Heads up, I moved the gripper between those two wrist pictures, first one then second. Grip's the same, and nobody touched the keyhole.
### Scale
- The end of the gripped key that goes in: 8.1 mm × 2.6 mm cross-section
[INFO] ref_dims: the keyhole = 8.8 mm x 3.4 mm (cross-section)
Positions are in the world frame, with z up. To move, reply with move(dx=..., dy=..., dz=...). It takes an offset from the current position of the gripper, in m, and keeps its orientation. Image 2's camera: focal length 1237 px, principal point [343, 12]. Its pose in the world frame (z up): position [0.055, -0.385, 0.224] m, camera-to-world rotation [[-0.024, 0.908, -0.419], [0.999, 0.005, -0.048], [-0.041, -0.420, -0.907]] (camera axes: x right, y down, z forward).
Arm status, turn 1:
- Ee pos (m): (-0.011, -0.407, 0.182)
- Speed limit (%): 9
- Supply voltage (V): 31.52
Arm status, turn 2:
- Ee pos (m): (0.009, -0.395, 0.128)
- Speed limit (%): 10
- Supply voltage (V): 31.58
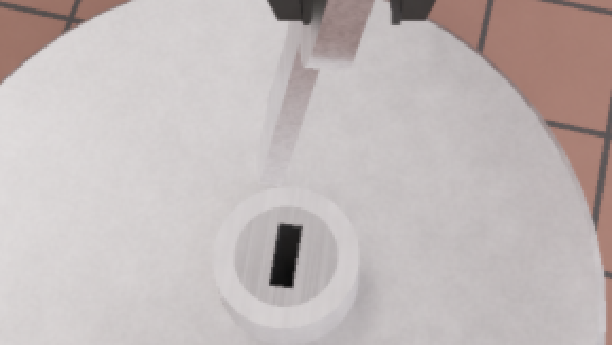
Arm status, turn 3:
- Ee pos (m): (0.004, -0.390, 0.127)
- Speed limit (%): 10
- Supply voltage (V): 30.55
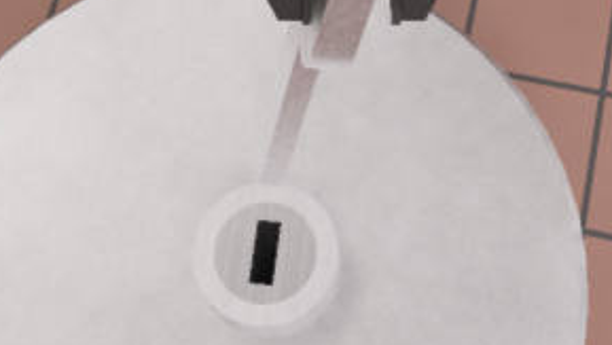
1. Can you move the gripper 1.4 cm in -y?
move(dx=0.000, dy=-0.014, dz=0.000)

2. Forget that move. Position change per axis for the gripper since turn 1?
(0.015, 0.017, -0.055)
